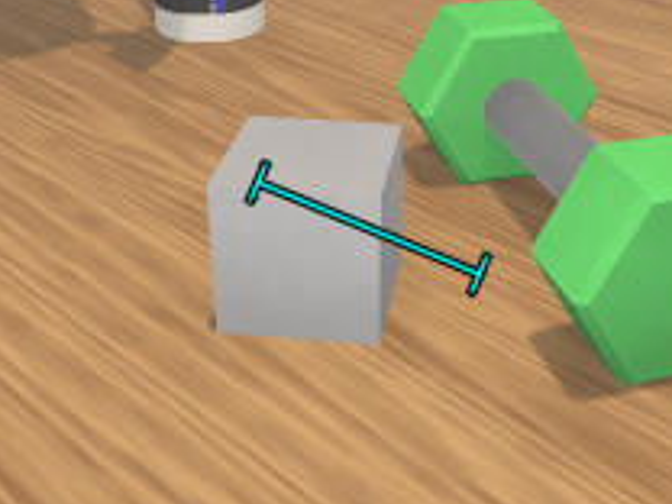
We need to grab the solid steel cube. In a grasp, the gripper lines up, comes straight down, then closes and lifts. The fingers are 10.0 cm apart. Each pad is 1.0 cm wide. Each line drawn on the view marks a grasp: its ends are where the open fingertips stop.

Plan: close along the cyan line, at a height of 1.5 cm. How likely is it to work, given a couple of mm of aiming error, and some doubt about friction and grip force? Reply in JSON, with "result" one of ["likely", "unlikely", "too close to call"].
{"result": "unlikely"}
